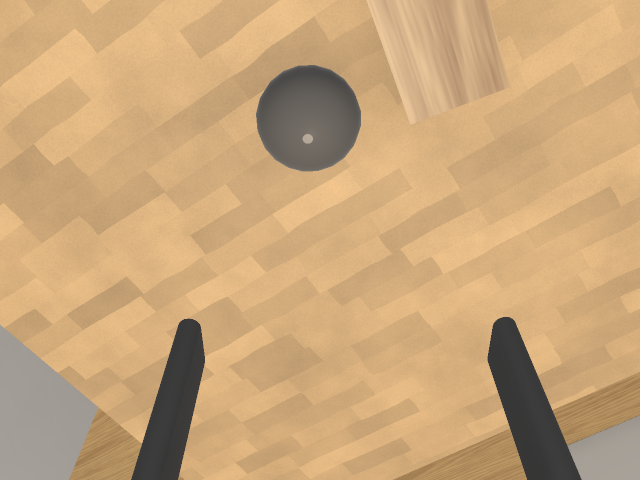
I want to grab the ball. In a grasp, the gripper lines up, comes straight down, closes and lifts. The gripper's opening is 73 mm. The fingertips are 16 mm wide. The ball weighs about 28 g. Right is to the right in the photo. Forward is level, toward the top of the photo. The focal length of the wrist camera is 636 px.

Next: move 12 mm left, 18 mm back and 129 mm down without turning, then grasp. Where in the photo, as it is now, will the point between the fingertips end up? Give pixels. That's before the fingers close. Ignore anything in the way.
(309, 183)

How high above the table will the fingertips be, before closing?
27 mm

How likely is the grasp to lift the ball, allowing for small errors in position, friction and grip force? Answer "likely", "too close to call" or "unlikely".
unlikely
